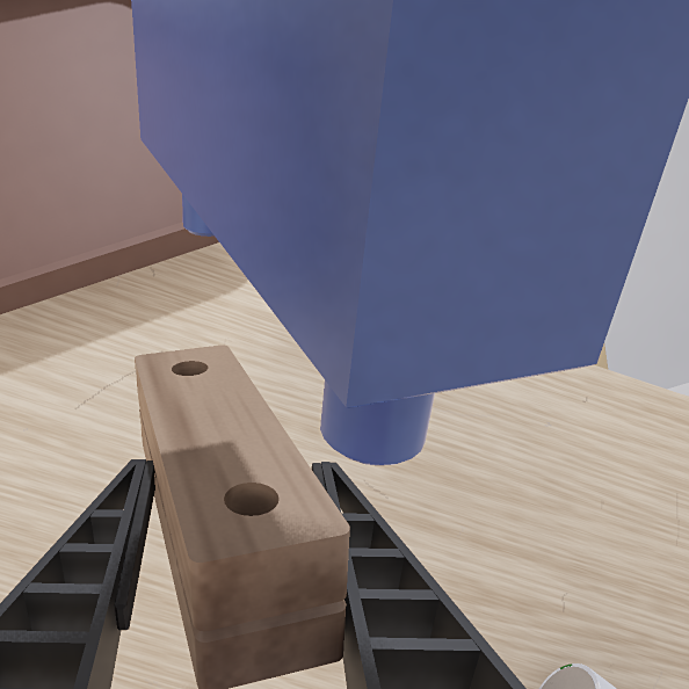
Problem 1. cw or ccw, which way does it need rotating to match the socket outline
cw

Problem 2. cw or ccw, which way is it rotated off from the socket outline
ccw

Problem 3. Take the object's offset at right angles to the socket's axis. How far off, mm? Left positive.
-7.2 mm

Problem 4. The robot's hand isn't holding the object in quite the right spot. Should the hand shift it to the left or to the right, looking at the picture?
It should shift it to the left.

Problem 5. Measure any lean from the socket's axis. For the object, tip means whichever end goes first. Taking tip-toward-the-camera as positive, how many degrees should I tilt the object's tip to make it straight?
8 degrees

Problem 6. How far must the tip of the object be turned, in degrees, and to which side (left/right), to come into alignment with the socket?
2 degrees, right

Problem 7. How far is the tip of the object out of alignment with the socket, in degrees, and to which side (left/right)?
2 degrees, left

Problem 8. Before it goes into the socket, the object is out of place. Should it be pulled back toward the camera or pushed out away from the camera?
Pushed out

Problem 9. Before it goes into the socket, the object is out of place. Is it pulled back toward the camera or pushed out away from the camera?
Pulled back

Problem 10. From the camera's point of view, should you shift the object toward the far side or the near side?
The far side
